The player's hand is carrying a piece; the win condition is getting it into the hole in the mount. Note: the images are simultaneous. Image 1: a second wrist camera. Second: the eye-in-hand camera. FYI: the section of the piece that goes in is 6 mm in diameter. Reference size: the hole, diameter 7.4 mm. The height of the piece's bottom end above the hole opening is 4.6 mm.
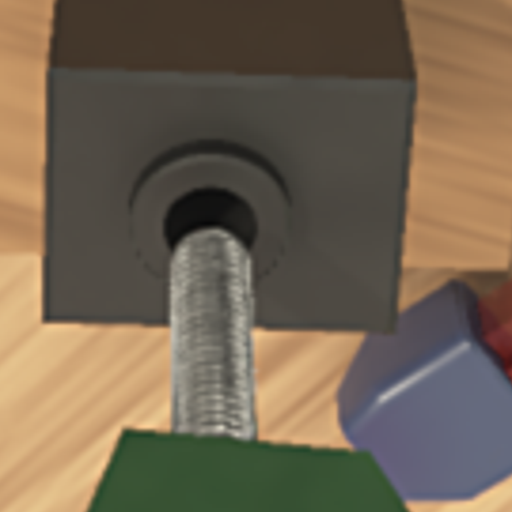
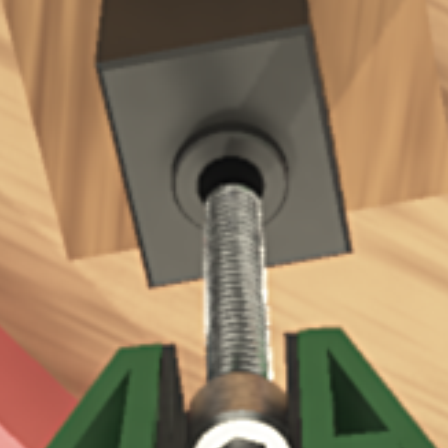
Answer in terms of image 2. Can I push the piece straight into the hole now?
Yes. It's lined up and straight, so slide it straight in.
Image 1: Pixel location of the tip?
[210, 260]
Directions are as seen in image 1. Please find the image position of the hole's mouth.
[210, 227]
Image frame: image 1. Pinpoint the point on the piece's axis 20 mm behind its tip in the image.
[213, 416]
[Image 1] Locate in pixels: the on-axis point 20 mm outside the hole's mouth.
[212, 377]
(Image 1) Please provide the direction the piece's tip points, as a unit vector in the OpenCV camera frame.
[-0.01, -0.38, 0.93]
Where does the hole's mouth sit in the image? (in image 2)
[230, 185]
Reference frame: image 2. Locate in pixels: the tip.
[232, 207]
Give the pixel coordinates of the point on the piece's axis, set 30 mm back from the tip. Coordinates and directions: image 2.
[238, 379]
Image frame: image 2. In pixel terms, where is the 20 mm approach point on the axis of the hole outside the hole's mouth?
[235, 288]
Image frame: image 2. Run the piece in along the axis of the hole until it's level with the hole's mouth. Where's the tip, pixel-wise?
[231, 185]
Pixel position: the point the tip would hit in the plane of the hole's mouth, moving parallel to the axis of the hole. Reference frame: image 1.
[210, 228]
